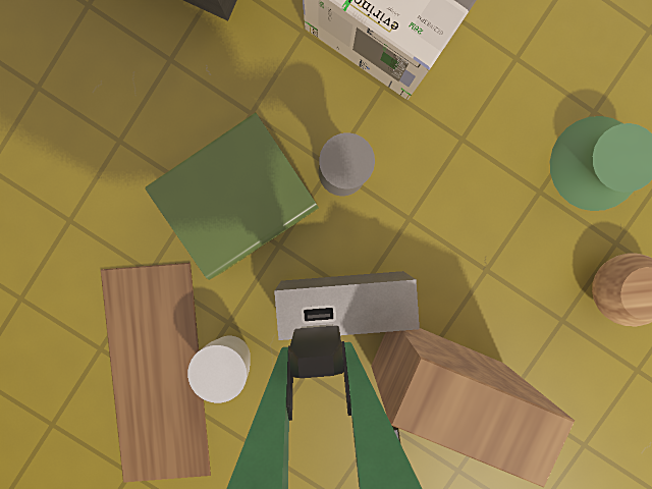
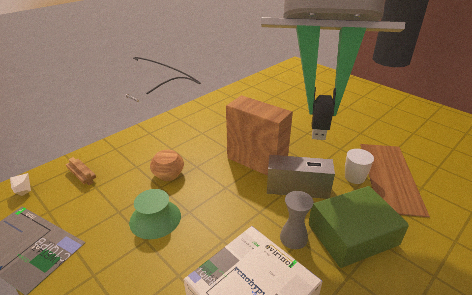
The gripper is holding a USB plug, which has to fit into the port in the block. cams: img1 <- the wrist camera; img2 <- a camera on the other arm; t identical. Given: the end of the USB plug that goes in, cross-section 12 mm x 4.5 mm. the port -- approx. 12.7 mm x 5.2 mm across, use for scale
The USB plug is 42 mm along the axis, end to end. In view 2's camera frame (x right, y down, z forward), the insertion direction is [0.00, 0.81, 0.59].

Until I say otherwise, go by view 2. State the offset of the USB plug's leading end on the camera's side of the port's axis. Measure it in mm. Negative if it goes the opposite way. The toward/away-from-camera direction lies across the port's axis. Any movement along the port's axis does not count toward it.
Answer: 0.0

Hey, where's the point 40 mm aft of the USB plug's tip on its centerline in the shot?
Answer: (325,98)

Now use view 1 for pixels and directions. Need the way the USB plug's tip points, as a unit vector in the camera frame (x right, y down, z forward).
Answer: [0.00, -0.06, 1.00]

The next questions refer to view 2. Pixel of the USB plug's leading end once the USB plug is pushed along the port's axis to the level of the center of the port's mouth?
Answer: (314,164)

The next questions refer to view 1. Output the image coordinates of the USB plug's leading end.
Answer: (317,331)

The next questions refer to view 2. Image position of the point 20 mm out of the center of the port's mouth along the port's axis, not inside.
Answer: (317,147)

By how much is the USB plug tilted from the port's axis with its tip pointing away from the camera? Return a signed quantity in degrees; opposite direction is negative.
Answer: 0

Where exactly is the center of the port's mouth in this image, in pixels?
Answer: (314,164)

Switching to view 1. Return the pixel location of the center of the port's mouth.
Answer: (318,314)

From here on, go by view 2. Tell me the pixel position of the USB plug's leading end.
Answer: (318,138)

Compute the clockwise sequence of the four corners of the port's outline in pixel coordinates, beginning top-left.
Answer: (307,162), (320,163), (321,166), (307,165)

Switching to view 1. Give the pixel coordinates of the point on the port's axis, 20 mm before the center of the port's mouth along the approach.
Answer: (318,325)

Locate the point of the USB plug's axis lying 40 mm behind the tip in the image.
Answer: (316,365)

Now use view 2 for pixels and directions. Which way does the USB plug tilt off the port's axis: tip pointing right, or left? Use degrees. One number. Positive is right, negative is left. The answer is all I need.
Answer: 0

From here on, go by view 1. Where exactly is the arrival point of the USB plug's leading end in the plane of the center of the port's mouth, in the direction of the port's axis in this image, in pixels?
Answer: (318,314)
